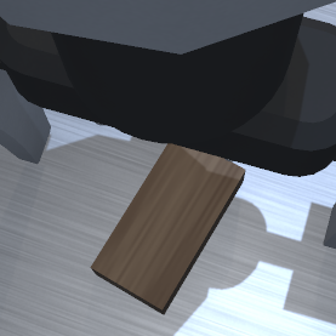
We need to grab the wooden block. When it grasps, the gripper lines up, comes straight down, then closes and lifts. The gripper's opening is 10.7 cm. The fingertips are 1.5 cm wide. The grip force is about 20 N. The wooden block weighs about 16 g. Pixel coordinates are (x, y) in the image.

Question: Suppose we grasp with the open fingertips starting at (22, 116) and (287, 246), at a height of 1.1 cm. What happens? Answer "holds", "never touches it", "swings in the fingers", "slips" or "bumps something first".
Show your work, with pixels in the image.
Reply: Way in: clear.
The fingers overlap it by 0.6 cm from their tips.
Width at the pads: 3.0 cm
Once gripped, the pads press on it about 5° from head-on.
Weight: about 16 g
Center of mass: (169, 223), 1.1 cm horizontally from the middle of where it's gripped
The pads can hold that.
Answer: holds
